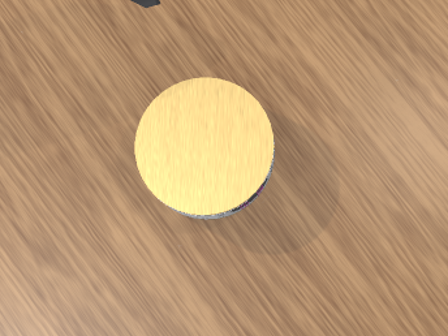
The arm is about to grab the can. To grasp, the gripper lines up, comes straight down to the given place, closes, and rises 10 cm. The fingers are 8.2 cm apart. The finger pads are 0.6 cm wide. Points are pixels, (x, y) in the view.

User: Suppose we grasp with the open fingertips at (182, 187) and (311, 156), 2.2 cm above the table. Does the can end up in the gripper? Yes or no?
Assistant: No
